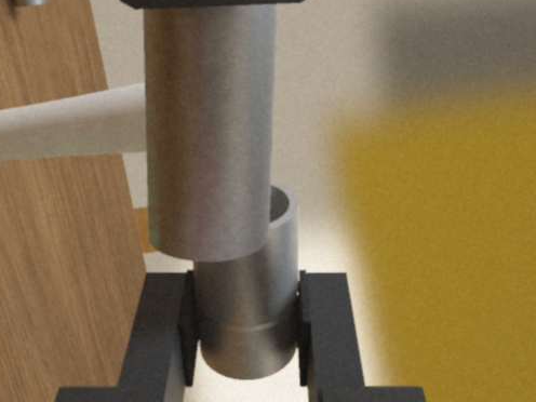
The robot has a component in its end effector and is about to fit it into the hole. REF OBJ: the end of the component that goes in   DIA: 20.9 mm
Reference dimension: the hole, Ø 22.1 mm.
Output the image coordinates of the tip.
[209, 234]
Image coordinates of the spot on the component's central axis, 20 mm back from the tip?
[210, 122]
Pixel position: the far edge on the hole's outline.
[241, 181]
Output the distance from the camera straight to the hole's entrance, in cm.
13.6 cm
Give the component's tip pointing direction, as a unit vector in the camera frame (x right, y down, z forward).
[-0.03, 0.96, 0.26]
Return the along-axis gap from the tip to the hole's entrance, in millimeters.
13.6
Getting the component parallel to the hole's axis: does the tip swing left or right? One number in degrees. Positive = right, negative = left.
3
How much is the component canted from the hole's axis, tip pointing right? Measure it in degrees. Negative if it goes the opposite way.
-3
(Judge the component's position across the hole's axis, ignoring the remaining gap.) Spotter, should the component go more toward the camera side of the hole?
No
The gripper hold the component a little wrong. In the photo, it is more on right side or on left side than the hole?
Left side
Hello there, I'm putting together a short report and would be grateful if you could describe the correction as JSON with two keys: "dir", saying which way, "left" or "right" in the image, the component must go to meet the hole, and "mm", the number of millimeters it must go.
{"dir": "right", "mm": 7.2}
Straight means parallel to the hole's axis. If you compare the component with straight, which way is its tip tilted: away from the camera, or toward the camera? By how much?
Toward the camera, 9 degrees
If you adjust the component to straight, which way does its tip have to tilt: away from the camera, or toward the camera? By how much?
Away from the camera, 9 degrees
